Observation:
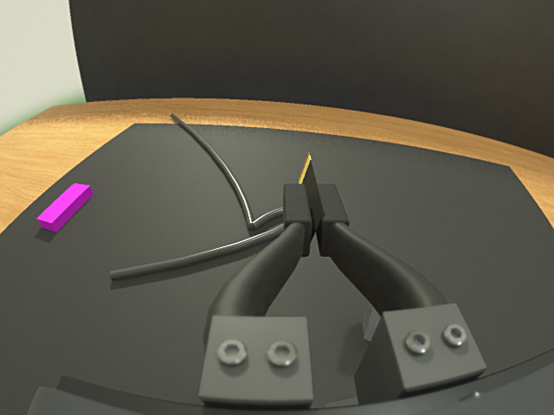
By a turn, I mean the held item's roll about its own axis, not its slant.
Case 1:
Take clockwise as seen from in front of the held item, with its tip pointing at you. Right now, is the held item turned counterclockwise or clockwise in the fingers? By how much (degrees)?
counterclockwise, 16°
